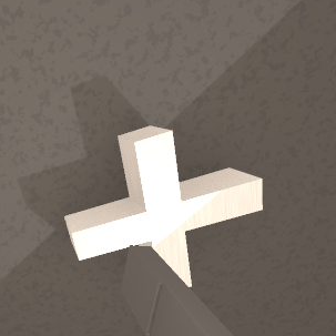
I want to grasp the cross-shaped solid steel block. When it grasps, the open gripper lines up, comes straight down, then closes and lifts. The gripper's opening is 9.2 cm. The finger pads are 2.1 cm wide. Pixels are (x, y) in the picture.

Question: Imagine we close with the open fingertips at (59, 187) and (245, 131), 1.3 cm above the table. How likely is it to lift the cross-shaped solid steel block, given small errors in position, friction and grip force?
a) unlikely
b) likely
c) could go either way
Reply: b
